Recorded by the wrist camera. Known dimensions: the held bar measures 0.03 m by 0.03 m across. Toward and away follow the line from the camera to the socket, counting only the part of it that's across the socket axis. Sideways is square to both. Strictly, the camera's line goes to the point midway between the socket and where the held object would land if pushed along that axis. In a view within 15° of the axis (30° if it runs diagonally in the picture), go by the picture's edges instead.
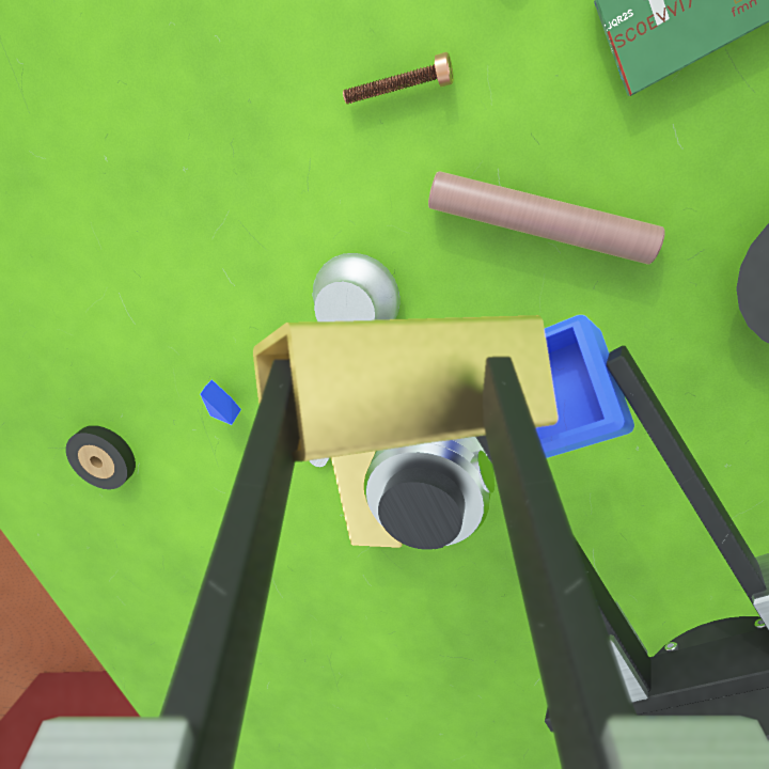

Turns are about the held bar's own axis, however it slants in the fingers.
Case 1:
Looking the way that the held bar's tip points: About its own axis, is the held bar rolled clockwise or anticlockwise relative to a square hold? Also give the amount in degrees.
anticlockwise, 15 deg
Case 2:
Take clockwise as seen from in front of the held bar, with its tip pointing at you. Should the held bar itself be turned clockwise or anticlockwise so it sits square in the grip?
anticlockwise
